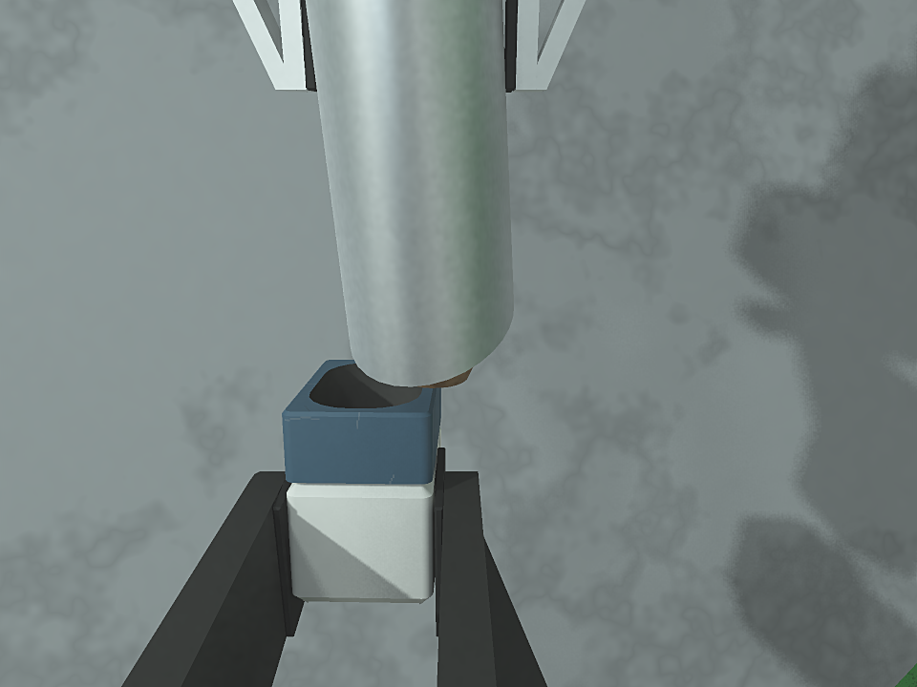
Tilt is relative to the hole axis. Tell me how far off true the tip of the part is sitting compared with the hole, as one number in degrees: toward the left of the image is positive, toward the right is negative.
-4°
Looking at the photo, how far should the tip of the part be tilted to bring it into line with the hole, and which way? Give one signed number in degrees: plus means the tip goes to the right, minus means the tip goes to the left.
-4°
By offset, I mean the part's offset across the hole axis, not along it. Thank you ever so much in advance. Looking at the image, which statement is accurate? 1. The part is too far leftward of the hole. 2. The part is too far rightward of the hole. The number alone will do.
2
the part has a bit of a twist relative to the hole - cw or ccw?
cw
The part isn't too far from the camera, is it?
No, it isn't.
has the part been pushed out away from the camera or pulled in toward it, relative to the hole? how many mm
pulled in toward the camera, 5 mm
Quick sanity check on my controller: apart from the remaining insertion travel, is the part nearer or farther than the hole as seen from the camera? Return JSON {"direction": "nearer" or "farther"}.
{"direction": "nearer"}
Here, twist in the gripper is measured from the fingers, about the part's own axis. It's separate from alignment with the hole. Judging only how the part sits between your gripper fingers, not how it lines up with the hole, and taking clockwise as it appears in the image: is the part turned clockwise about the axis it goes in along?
Yes
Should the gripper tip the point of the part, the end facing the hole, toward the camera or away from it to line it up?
Toward the camera
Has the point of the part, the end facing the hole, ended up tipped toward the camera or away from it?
Away from it
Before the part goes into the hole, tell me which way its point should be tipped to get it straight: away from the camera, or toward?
Toward
